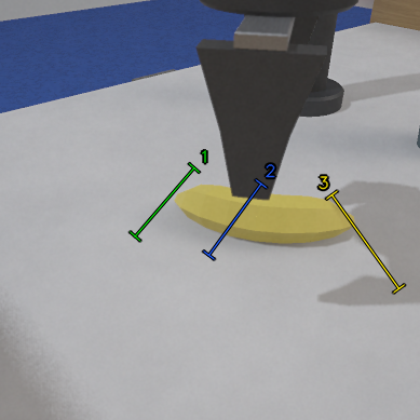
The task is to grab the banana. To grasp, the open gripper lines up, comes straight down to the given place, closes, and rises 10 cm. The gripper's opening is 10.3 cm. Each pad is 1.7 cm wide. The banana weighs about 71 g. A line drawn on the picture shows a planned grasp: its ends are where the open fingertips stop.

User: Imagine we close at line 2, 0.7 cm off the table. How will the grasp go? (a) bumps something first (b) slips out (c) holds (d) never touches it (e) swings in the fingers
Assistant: c
